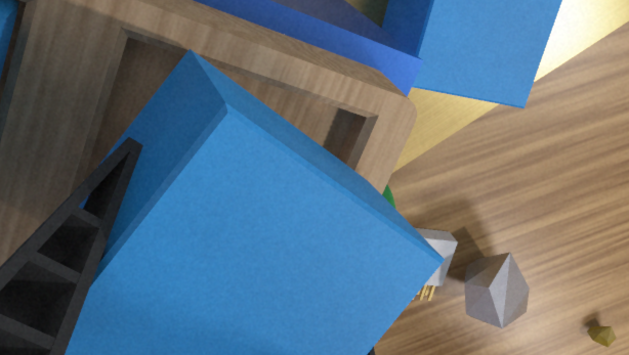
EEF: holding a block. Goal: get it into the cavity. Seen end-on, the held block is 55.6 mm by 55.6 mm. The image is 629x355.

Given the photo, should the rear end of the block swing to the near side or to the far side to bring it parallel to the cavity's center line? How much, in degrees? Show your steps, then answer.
If it were straight, the block would be seen about 28° from end-on
It's seen about 25° from end-on
Its rear end leans 28 - 25 = 3° to the near side, so its leading end points to the far side
Final answer: 3° to the far side

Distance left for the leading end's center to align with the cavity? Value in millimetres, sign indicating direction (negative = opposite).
-1.3

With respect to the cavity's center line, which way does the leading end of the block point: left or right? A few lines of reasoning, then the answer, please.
Leading end at (214, 209)
30 mm back along its center line: (238, 267)
If it were straight, that would be at (227, 276)
The difference has a component of 12.6 px right
At about 5.05 px/mm, that's 12.6 / 5.05 = 2.5 mm
Its rear end leans asin(2.5 / 30) = 5° that way, so its leading end points left
Final answer: Left

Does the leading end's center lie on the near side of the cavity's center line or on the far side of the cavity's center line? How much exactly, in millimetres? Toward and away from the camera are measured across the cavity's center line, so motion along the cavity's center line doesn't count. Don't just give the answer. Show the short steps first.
Leading end at (214, 209), cavity at (216, 192)
Gap along the axis ≈ 4.3 mm
Pushed straight in, it lands at (213, 201)
Its miss has a component of 8.3 px to the far side
Scale that way ≈ 3.62 px/mm
Offset = 8.3 / 3.62 = 2.3 mm
Final answer: 2.3 mm to the far side

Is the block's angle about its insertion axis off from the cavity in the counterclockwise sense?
No.

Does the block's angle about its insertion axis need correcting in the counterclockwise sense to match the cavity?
Yes.

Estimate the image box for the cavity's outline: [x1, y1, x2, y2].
[56, 39, 369, 310]

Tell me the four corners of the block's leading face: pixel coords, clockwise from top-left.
(190, 54), (361, 180), (234, 337), (42, 242)

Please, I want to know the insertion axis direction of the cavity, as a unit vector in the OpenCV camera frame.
[-0.30, -0.42, 0.85]

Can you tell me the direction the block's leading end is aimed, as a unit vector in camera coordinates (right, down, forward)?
[-0.38, -0.37, 0.85]
